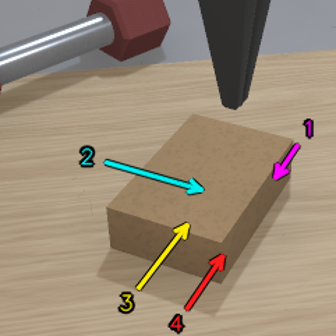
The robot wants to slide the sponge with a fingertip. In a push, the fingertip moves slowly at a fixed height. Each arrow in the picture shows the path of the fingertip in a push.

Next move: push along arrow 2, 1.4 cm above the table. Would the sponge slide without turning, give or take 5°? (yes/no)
yes
